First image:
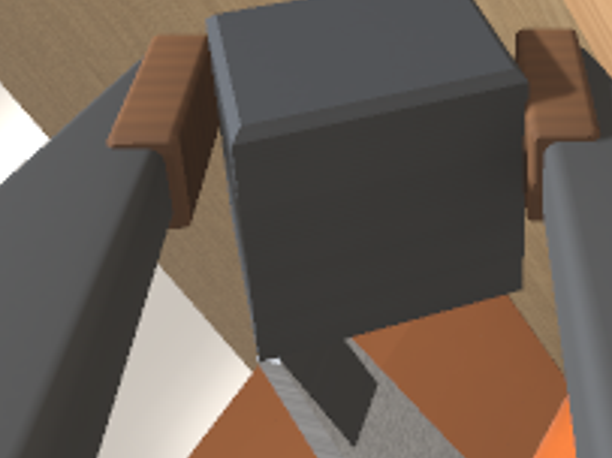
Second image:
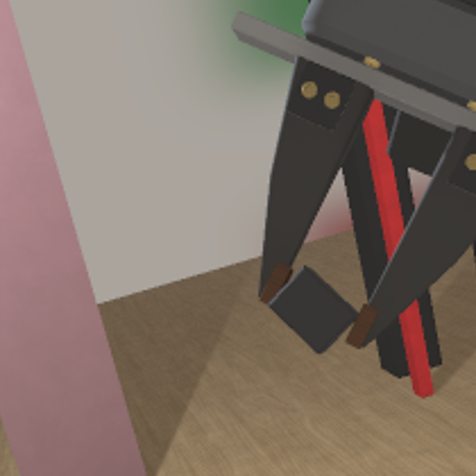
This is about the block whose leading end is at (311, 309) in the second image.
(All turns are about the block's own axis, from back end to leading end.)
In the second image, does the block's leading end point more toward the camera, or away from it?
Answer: Toward
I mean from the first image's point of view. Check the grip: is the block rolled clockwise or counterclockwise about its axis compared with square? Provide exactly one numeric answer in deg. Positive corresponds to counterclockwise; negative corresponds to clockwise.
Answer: +17
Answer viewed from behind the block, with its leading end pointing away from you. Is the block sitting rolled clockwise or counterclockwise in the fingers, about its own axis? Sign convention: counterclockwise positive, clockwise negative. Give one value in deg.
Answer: +17
